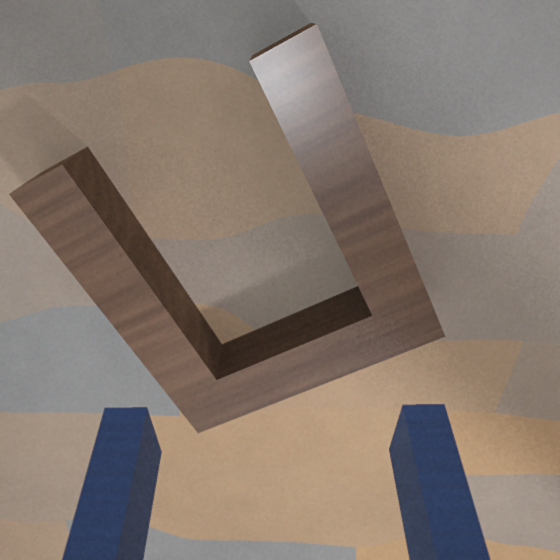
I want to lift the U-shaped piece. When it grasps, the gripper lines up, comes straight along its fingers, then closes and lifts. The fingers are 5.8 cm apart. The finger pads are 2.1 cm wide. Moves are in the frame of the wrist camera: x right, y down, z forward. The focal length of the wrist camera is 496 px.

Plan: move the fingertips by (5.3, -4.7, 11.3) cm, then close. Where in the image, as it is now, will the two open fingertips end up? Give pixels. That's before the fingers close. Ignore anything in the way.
(327, 256) and (451, 255)

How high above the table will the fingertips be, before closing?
2.0 cm

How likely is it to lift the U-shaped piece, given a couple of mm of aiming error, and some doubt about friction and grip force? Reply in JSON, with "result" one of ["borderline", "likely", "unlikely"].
{"result": "likely"}

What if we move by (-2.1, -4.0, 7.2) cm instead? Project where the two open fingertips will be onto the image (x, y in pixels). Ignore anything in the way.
(147, 269) and (297, 268)

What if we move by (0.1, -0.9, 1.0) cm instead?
(168, 382) and (390, 380)
